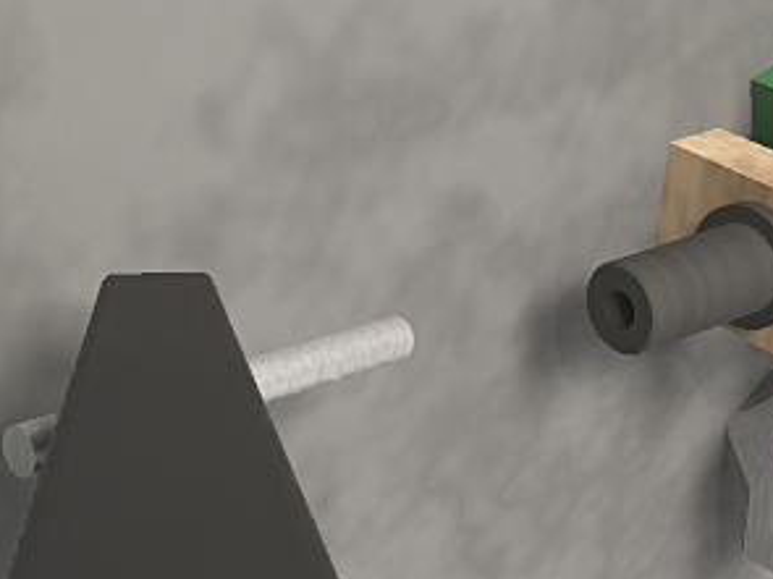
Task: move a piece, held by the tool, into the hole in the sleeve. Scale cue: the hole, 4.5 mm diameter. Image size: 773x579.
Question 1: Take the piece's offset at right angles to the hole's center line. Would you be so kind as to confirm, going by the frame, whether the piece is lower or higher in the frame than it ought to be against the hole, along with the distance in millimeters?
Higher, 4 mm
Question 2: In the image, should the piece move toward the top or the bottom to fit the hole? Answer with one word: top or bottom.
bottom
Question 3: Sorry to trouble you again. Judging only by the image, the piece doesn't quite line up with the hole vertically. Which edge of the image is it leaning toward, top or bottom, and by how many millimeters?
Top, 4 mm
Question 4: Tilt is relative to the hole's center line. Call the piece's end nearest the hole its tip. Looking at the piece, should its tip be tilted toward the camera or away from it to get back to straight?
toward
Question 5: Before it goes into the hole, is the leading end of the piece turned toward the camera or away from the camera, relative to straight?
away
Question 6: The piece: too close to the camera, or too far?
Too close
